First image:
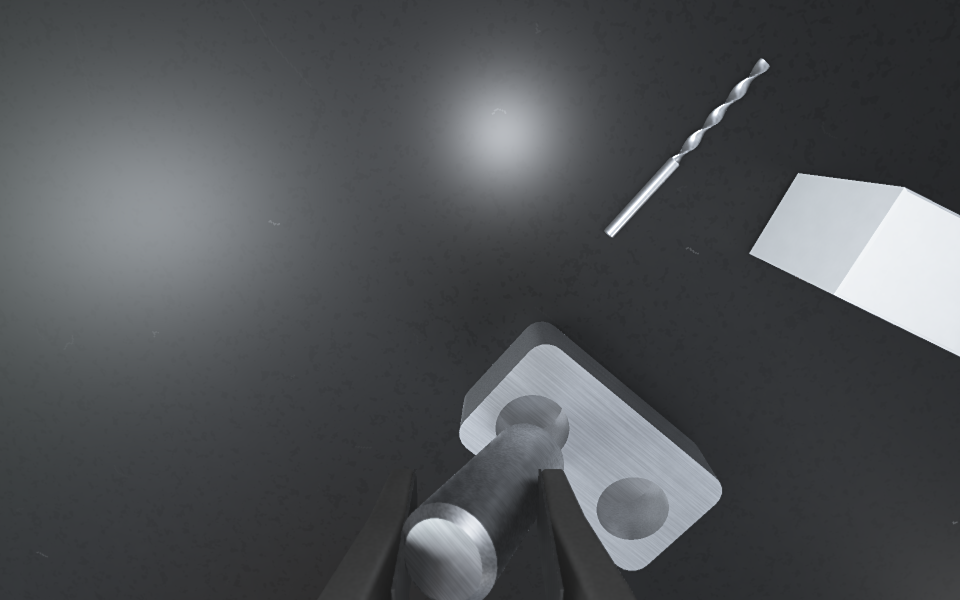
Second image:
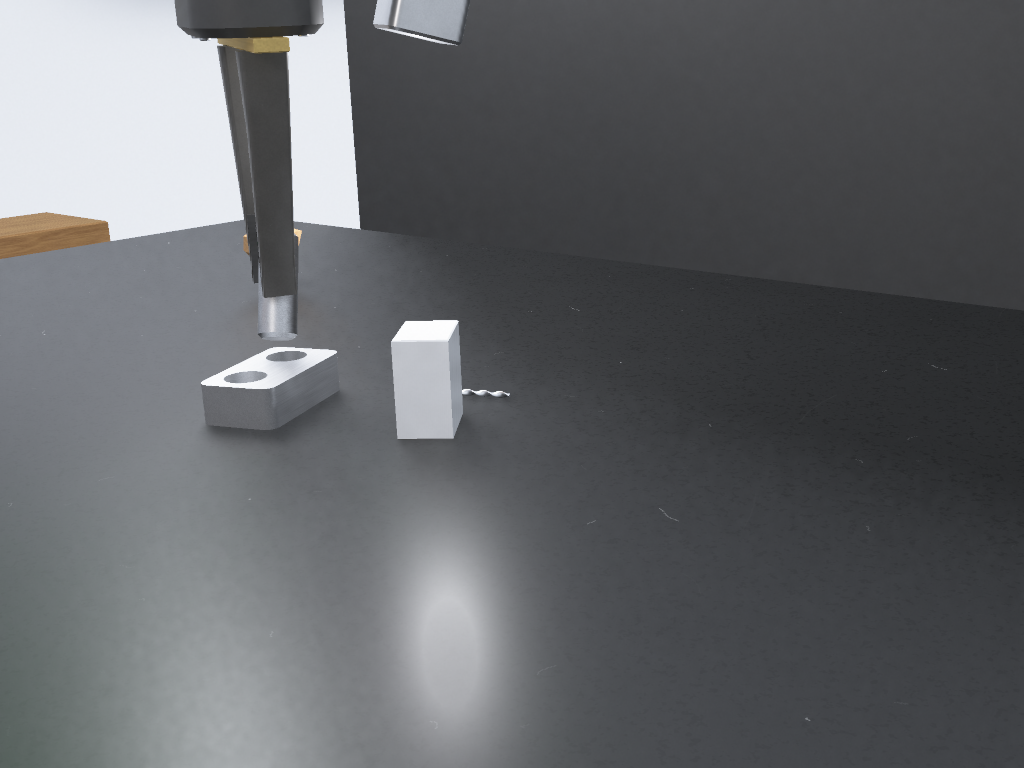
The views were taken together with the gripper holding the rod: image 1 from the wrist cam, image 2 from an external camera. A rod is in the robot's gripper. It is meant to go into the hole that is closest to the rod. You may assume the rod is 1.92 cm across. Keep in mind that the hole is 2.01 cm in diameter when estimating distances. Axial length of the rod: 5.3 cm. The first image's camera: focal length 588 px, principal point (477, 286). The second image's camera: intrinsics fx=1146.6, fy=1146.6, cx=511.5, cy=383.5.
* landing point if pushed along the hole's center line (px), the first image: (528, 440)
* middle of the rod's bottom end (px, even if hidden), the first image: (529, 457)
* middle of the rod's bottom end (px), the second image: (277, 338)
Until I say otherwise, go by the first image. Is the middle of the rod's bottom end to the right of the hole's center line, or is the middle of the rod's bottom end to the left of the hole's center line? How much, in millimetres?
left, 1.4 mm
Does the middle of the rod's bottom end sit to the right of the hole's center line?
no
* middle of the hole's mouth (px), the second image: (286, 356)
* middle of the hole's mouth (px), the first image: (532, 429)
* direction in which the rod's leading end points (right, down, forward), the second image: [0.00, 1.00, -0.09]
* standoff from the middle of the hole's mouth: 9.0 mm
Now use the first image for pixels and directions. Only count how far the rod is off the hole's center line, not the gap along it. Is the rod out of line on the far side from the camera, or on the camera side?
On the far side from the camera, 3.2 mm.
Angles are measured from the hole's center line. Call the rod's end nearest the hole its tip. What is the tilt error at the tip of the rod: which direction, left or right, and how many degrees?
Right, 18°
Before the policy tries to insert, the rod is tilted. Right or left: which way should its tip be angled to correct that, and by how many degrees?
Left, 18 degrees
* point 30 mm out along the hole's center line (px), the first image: (538, 494)
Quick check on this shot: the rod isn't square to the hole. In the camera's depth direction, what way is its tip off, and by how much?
Away from the camera, 12°
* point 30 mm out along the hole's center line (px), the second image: (280, 296)
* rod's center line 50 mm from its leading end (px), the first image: (448, 553)
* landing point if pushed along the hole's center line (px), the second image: (279, 356)
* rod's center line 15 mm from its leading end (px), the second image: (277, 308)
